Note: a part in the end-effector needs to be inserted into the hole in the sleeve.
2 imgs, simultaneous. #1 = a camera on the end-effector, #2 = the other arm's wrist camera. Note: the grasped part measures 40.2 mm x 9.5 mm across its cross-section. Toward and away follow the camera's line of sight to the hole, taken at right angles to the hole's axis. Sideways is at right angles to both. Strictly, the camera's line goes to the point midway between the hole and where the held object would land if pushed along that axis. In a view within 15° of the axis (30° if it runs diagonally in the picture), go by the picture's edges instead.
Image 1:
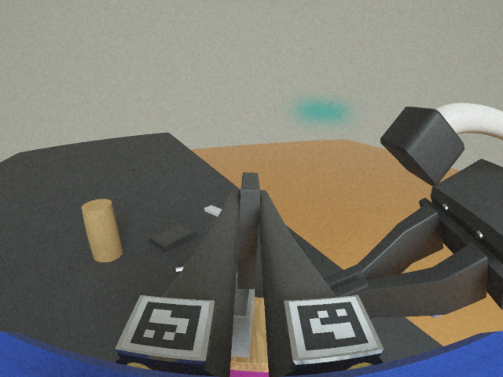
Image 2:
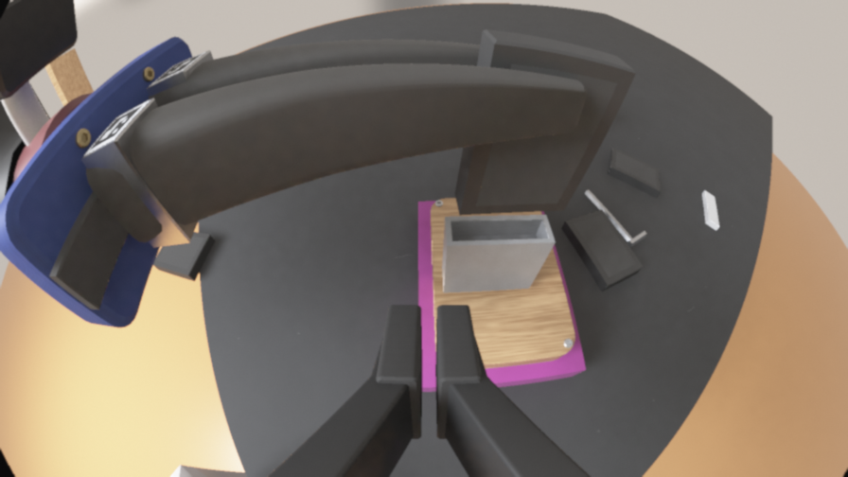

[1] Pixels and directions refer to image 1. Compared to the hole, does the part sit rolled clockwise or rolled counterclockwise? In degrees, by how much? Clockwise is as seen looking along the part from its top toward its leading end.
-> 5° counterclockwise

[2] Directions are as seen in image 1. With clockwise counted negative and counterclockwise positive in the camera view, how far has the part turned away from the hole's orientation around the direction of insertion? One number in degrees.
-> +5°
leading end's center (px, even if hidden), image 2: [511, 203]

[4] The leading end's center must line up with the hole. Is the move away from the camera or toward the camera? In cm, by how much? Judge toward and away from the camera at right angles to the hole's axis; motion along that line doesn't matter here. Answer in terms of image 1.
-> 0.06 cm away
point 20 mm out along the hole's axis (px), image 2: [509, 195]
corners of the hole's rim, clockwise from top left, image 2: [450, 220], [542, 219], [548, 237], [452, 240]
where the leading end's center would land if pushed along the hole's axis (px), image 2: [501, 236]
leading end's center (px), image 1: [246, 270]
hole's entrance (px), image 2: [500, 229]
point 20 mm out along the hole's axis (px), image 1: [240, 269]

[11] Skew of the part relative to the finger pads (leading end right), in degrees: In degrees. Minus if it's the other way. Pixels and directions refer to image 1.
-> -3
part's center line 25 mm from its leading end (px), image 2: [532, 149]

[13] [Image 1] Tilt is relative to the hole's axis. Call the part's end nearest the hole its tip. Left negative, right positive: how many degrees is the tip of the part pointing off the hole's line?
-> -3°

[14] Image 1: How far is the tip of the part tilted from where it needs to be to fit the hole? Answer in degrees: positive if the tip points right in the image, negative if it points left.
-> -3°

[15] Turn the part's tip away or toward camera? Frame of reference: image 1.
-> away

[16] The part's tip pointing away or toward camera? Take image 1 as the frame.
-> toward
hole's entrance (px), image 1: [241, 293]
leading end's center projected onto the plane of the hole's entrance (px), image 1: [246, 294]
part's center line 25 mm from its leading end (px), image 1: [247, 235]

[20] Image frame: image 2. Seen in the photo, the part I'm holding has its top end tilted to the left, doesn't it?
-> No

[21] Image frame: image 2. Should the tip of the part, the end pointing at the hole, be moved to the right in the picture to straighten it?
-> Yes

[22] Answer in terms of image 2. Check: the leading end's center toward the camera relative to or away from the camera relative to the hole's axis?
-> toward

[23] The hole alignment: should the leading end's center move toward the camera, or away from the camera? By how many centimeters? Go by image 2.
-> 0.33 cm away
